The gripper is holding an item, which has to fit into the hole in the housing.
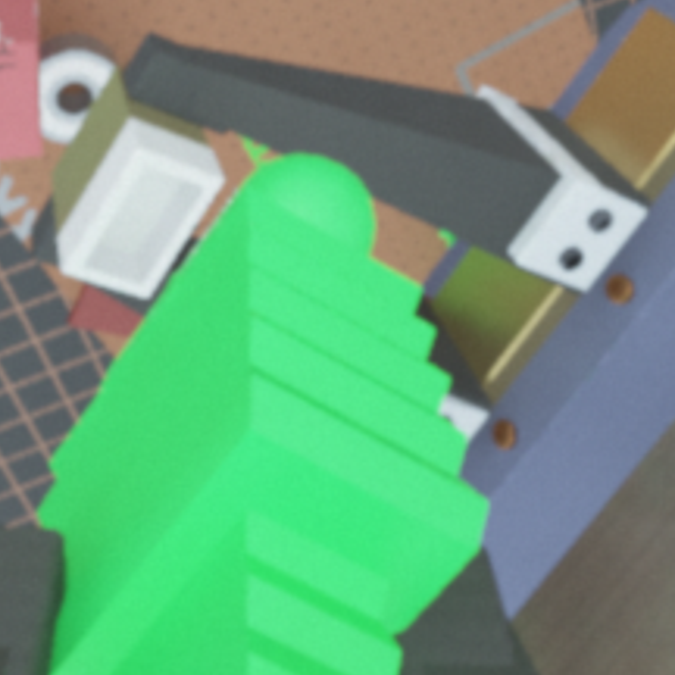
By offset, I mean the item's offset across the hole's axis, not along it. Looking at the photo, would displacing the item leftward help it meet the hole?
Yes
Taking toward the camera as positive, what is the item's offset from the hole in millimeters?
3 mm
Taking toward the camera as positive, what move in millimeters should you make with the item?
-3 mm
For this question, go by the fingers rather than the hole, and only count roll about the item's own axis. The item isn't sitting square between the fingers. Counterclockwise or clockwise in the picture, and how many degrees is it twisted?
Clockwise, 31°
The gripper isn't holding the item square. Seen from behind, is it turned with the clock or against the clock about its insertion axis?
It's turned with the clock.
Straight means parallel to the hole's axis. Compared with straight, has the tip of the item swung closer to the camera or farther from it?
farther
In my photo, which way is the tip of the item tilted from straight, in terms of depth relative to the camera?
Away from the camera
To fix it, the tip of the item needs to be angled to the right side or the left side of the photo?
It needs to be angled to the left side.
